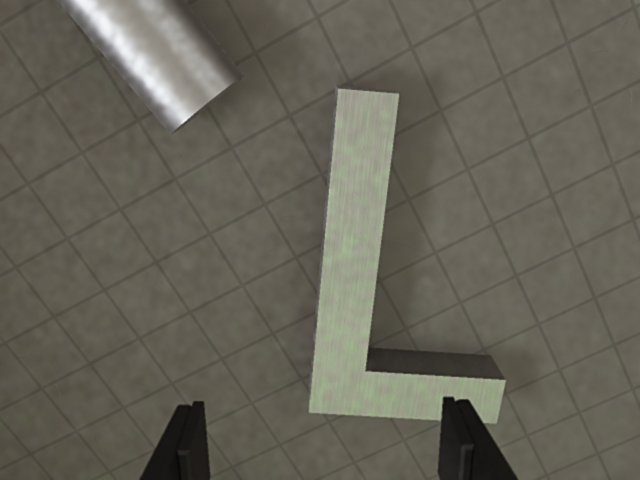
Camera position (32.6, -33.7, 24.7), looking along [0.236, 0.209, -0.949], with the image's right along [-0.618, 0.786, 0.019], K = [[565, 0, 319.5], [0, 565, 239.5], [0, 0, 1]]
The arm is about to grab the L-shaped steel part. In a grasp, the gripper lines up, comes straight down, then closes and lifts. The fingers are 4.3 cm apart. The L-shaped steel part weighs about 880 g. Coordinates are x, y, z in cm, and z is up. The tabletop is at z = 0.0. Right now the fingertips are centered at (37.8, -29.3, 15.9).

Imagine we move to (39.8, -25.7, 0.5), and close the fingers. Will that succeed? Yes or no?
Yes

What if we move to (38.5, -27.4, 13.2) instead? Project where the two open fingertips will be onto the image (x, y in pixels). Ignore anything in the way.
(276, 424) and (454, 421)

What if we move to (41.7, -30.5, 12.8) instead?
(99, 437) and (271, 433)
